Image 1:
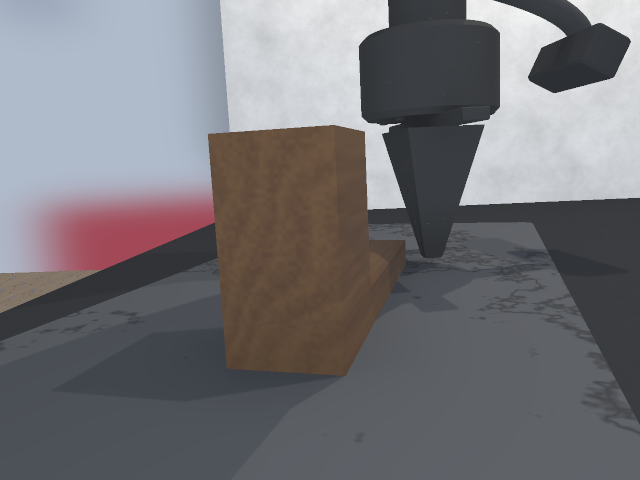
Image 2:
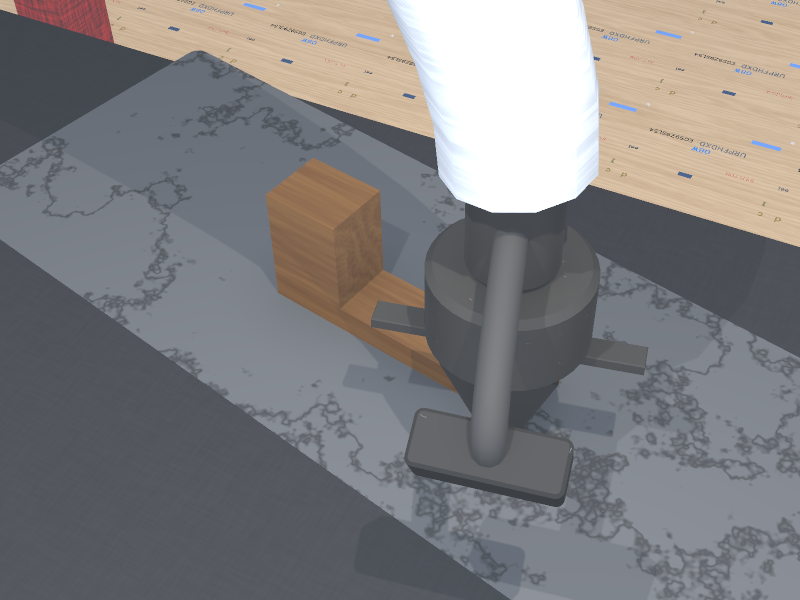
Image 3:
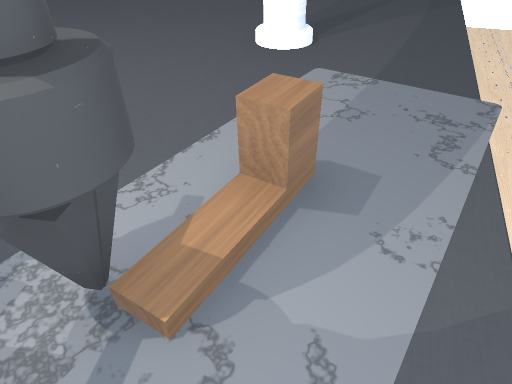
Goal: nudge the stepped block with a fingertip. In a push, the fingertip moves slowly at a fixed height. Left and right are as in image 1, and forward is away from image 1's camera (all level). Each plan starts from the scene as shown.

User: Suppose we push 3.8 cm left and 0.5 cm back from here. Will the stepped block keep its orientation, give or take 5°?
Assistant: No

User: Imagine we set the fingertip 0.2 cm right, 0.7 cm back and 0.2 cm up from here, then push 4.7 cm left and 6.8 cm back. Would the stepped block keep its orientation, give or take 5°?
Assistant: No

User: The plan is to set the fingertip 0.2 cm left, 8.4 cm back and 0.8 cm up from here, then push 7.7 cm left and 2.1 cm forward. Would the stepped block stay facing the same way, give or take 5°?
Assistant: No.

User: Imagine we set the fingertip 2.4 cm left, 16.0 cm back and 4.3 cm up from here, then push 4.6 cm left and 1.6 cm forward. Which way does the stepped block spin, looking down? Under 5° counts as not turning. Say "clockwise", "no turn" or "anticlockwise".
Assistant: clockwise

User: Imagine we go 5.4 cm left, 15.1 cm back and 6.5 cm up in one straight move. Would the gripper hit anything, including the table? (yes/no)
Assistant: yes

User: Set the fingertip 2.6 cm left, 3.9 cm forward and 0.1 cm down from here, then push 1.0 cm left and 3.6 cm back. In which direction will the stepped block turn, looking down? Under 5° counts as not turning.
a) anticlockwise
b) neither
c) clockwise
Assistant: b

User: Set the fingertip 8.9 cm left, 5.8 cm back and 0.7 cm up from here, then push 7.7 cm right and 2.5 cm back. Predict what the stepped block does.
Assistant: It slides, and turns clockwise by about 50° (seen from above).

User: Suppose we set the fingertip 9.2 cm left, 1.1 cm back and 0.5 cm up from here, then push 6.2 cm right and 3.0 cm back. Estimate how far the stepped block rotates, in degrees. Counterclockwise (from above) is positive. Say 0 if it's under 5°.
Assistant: -25

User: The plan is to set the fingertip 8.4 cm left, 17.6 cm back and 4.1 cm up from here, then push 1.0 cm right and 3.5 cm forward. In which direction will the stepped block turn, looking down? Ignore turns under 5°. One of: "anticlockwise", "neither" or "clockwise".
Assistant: neither

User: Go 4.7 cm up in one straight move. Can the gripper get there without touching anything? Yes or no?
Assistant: Yes

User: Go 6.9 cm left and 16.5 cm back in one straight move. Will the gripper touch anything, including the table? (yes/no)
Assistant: yes
